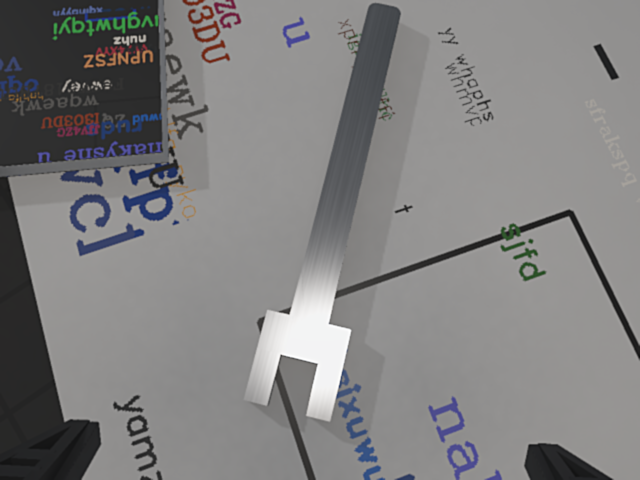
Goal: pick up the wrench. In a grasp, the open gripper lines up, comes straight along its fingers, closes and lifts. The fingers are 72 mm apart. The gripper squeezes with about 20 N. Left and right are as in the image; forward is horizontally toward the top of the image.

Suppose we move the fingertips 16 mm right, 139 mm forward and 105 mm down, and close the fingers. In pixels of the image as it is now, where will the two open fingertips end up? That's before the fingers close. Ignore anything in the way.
(265, 58) and (442, 67)

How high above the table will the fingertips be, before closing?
31 mm

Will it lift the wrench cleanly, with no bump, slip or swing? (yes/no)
no

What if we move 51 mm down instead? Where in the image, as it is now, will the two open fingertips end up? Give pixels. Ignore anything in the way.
(172, 420) and (455, 434)
